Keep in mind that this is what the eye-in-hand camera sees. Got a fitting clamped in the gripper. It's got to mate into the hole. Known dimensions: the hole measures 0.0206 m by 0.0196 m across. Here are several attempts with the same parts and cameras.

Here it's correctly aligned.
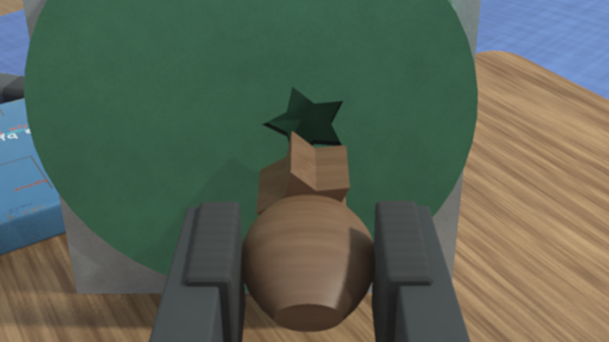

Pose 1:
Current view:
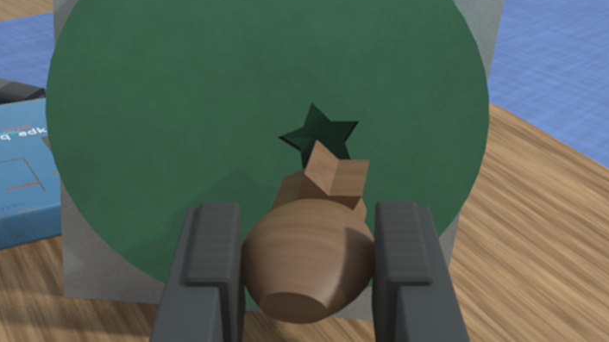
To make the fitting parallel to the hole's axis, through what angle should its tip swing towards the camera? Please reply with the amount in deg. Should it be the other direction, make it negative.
+3

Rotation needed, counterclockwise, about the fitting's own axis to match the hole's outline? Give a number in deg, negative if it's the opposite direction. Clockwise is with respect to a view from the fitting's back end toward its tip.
-5

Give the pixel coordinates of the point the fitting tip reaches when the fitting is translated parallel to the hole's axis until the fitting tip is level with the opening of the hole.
[327, 135]

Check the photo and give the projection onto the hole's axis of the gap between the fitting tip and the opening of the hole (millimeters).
22.0 mm

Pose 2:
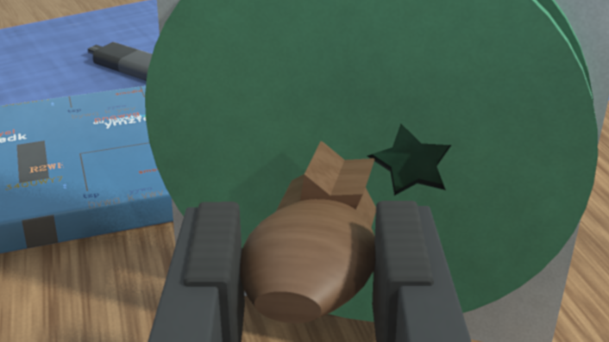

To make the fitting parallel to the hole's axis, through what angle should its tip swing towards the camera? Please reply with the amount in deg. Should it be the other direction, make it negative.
+6

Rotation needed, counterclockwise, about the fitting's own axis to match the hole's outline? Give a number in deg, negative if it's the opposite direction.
-6

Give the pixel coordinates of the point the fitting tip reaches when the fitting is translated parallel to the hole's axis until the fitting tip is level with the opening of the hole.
[352, 142]

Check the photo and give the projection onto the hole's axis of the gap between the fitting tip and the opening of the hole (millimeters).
16.9 mm

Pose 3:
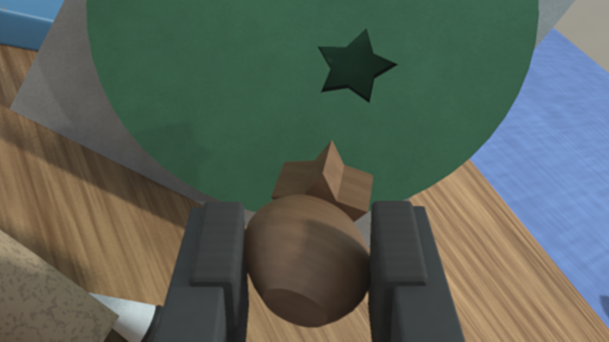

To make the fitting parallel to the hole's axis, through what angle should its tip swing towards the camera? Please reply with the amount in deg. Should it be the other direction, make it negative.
+7

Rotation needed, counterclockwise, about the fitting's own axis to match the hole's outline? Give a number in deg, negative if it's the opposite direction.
-9

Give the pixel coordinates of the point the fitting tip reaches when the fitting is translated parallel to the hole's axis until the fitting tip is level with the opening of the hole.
[324, 113]

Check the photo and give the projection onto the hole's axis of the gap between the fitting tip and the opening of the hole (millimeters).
30.3 mm

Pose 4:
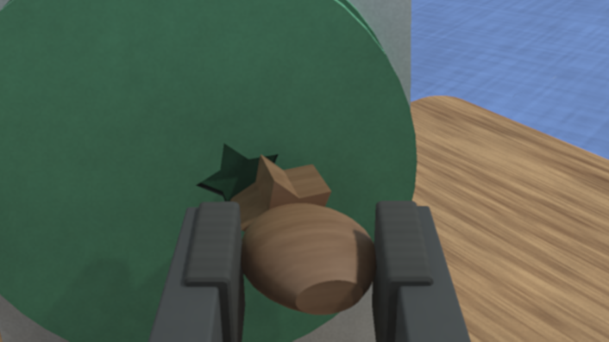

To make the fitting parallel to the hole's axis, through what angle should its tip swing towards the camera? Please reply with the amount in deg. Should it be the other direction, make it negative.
+7

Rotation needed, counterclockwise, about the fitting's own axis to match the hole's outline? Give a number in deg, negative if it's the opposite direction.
+2

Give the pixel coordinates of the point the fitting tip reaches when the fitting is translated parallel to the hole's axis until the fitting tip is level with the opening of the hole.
[274, 176]

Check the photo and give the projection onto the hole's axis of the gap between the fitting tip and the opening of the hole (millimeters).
7.6 mm

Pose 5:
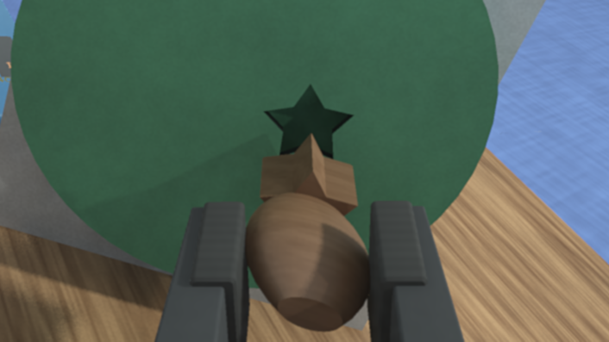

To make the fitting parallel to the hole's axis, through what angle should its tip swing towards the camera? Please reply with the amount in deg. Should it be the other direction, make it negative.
+2

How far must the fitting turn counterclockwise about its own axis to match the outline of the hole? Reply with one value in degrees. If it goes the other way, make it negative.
+3

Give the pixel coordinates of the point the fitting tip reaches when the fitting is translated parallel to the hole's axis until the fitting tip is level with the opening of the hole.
[305, 149]

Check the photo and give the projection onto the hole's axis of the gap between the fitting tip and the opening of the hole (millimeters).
9.9 mm

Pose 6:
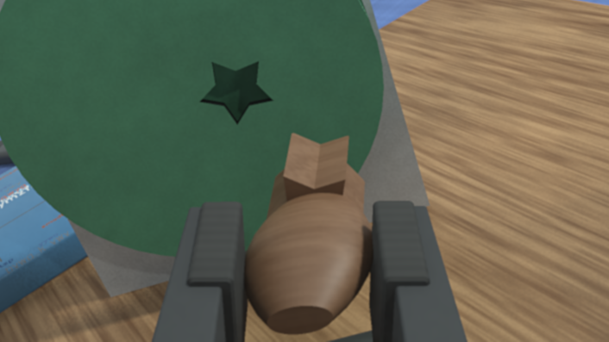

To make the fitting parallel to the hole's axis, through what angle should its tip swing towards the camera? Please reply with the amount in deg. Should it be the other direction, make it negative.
-3

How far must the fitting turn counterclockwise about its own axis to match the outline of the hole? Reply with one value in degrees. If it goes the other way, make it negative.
-1

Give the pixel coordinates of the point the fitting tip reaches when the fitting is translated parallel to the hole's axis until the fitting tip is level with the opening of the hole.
[306, 71]

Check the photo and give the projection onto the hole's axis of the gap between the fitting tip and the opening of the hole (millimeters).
48.9 mm

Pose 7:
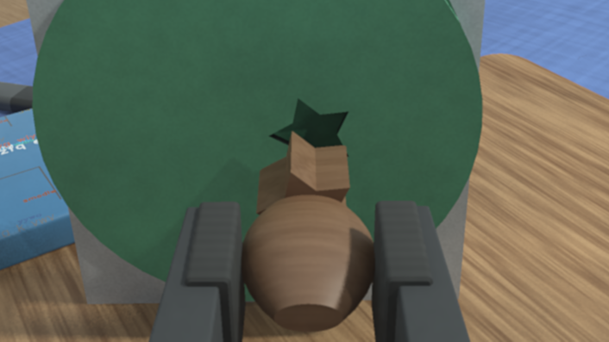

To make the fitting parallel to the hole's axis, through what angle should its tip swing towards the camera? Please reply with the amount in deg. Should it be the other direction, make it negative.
0

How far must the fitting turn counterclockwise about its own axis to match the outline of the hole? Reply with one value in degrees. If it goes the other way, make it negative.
+1

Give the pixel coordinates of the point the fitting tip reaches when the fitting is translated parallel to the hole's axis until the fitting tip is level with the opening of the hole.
[306, 124]

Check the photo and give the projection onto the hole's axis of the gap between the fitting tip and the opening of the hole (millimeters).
19.5 mm
